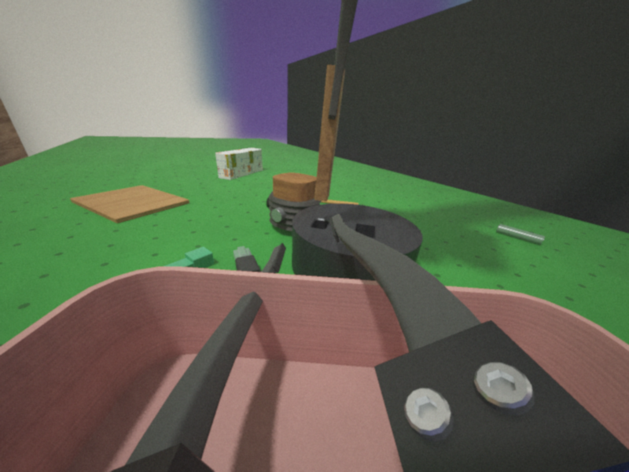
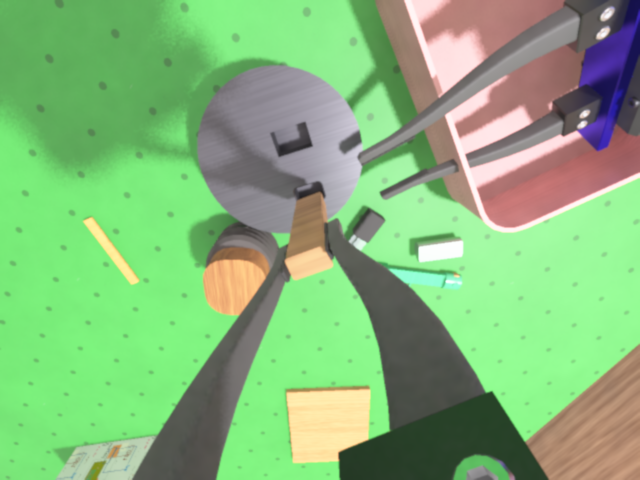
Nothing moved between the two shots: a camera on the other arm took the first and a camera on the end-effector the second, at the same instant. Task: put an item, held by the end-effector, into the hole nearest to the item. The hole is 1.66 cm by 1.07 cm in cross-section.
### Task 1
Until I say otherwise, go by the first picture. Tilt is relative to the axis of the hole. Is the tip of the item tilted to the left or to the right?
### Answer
The tip is tilted to the left.
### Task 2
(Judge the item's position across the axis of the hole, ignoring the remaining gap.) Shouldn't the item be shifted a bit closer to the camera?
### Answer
No
